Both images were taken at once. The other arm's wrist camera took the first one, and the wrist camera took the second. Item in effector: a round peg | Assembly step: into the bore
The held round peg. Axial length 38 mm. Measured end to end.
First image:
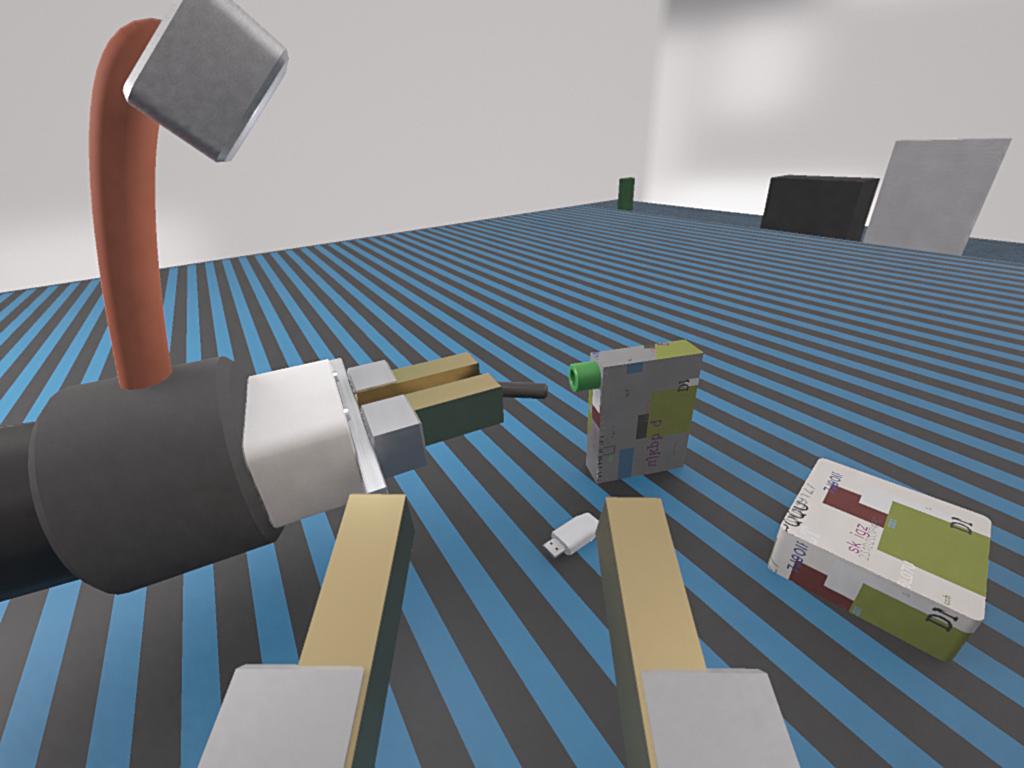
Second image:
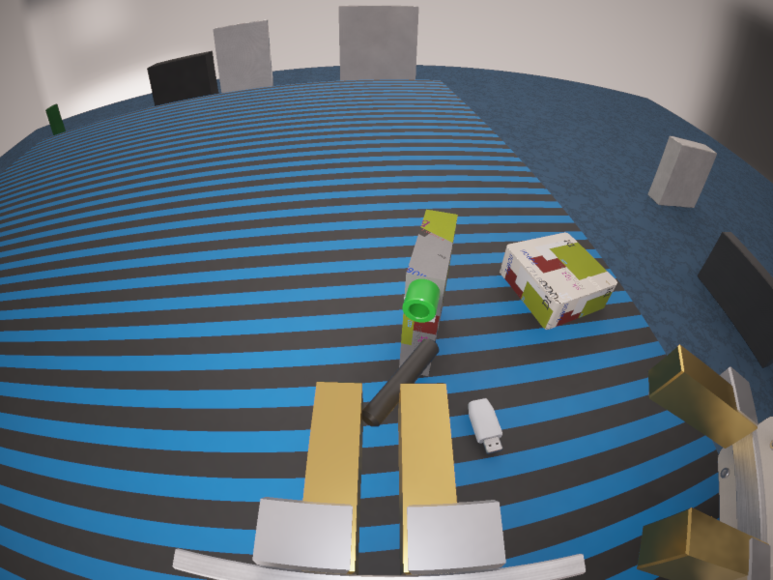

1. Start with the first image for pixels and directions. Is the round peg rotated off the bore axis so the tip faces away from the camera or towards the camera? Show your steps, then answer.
If it were straight, the round peg would be seen about 76° from end-on
It's seen about 95° from end-on
Its rear end leans 95 - 76 = 19° away from the camera, so its tip points towards the camera
So: towards
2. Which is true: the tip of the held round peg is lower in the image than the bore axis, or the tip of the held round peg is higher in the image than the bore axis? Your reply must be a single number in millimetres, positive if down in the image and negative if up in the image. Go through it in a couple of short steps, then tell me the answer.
Tip at [547, 391], bore at [572, 378]
Gap along the axis ≈ 14.4 mm
Pushed straight in, it lands at [578, 386]
Its miss has a component of 9.1 px down in the image
Scale that way ≈ 2.17 px/mm
Offset = 9.1 / 2.17 = 4.2 mm
So: 4.2
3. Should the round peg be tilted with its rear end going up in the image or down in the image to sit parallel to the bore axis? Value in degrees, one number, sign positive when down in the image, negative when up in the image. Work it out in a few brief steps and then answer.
Tip at [547, 391]
20 mm back along its center line: [503, 389]
If it were straight, that would be at [503, 397]
The difference has a component of 8.3 px up in the image
At about 2.23 px/mm, that's 8.3 / 2.23 = 3.7 mm
Its rear end leans asin(3.7 / 20) = 11° that way, so its tip points down in the image
So: 11
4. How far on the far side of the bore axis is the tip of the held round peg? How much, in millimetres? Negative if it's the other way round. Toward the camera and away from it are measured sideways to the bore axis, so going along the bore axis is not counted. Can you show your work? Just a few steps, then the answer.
The first image: tip at [547, 391], bore at [572, 378]
The second image: tip at [432, 344], bore at [418, 311]
Let g be the gap along the axis, d the offset away from the first image's camera, and s the offset downward in the first image
s ≈ 4.2 mm
In the first image it looks 11.9 mm out along the axis: 0.96 g + 0.29 d = 11.9
In the second image it looks 7.6 mm across the axis (right is positive): -0.81 d + 0.59 s = 7.6
Solving: g = 14.3 mm, d = -6.3 mm
So: -6.3
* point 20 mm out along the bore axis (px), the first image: [531, 384]
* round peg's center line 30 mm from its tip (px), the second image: [383, 403]
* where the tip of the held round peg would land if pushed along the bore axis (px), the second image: [438, 315]
